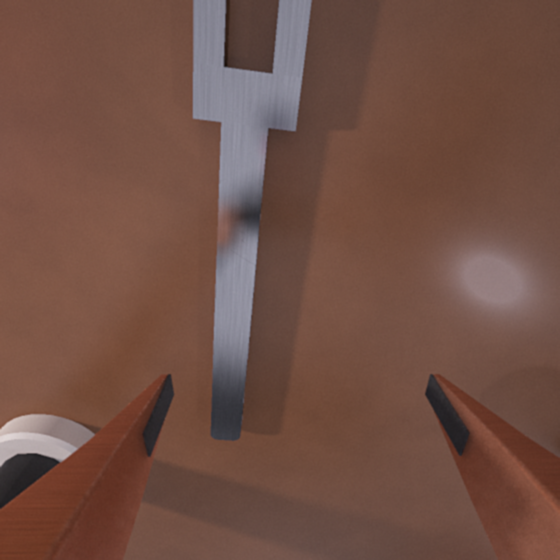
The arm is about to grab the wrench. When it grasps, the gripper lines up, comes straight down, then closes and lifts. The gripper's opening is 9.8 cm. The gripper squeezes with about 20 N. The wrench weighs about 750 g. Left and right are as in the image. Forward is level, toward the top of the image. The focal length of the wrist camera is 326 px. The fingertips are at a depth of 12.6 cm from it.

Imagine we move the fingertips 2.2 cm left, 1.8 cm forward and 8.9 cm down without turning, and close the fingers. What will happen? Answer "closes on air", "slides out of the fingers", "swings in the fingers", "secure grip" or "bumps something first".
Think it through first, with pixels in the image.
Open fingertips: [173, 257] and [335, 257]
Their height above the table: 0.5 cm
Way in: clear.
The fingers overlap it by 0.8 cm from their tips.
Width at the pads: 2.3 cm
Once gripped, the pads press on it about 5° from head-on.
Weight: about 750 g
Center of mass: [237, 256], 0.2 cm horizontally from the middle of where it's gripped
The pads can hold that.
Answer: secure grip

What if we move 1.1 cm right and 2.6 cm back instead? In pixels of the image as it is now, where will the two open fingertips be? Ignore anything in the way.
[207, 431] and [441, 431]

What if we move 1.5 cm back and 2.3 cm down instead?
[191, 375] and [400, 375]
